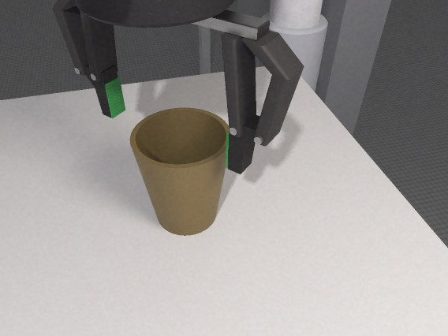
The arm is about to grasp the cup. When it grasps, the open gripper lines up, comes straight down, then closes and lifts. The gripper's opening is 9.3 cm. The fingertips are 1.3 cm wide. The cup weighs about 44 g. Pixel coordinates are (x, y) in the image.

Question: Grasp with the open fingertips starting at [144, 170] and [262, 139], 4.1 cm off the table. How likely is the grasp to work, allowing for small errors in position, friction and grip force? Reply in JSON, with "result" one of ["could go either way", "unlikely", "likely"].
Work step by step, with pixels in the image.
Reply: Way in: a finger hits the cup at [137, 132].
Answer: {"result": "unlikely"}
